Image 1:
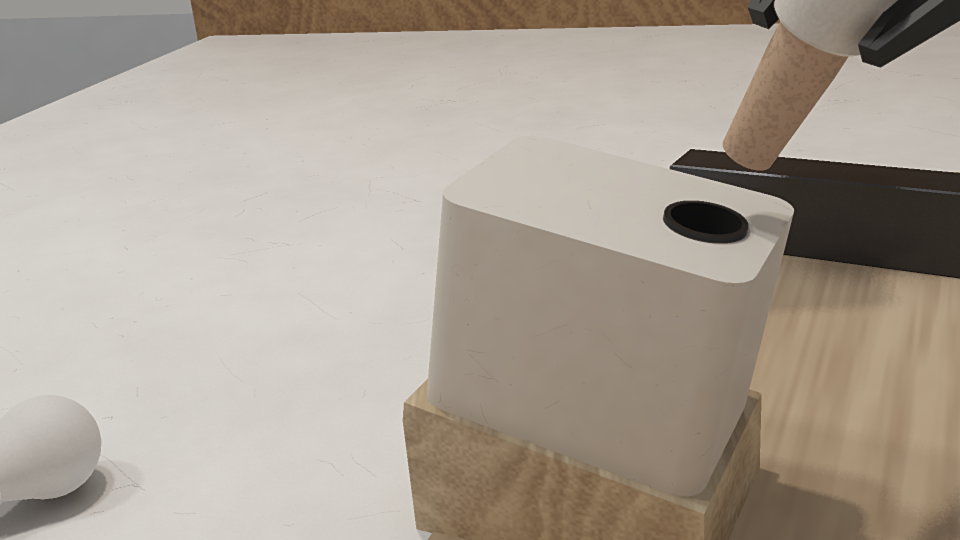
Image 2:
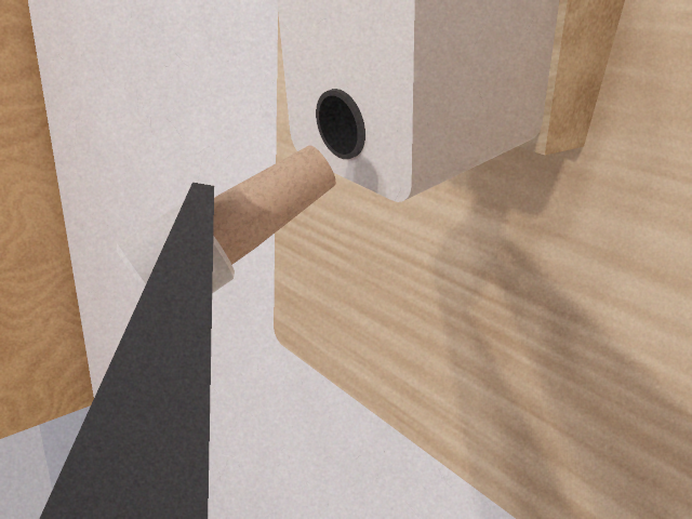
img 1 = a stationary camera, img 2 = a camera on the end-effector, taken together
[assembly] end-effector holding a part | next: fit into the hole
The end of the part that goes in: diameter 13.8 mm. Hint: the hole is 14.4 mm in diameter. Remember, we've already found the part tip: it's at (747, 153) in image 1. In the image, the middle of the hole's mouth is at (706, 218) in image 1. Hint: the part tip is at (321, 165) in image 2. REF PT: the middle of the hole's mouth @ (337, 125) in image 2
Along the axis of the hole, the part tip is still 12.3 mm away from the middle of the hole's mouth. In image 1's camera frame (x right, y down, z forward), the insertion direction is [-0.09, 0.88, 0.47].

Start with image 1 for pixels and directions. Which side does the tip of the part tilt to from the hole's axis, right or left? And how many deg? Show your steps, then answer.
Tip at (747, 153)
30 mm back along its center line: (821, 26)
If it were straight, that would be at (780, 4)
The difference has a component of 44.6 px right
At about 5.56 px/mm, that's 44.6 / 5.56 = 8.0 mm
Its tail end leans asin(8.0 / 30) = 15° that way, so its tip points left
So: Left, 15°
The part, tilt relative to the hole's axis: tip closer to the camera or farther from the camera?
Farther
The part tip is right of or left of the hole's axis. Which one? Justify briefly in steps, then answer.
Tip at (747, 153), hole at (706, 218)
Gap along the axis ≈ 12.3 mm
Pushed straight in, it lands at (734, 208)
Its miss has a component of 25.9 px right
Scale that way ≈ 5.02 px/mm
Offset = 25.9 / 5.02 = 5.2 mm
So: Right
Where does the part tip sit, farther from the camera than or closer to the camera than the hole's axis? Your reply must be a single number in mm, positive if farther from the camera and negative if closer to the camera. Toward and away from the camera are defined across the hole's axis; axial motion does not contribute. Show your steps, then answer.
Image 1: tip at (747, 153), hole at (706, 218)
Image 2: tip at (321, 165), hole at (337, 125)
Let g be the gap along the axis, d the offset away from image 1's camera, and s the offset to the right in image 1
s ≈ 5.2 mm
In image 1 it looks 14.3 mm out along the axis: 0.92 g + 0.4 d - 0.01 s = 14.3
In image 2 it looks 6.4 mm out along the axis: 0.81 g - 0.56 d + 0.17 s = 6.4
Solving: g = 12.2 mm, d = 7.8 mm
So: 7.8
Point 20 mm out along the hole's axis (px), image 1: (725, 124)
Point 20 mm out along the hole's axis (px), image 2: (269, 150)
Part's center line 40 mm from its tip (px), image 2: (168, 267)
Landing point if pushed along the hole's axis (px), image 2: (361, 149)
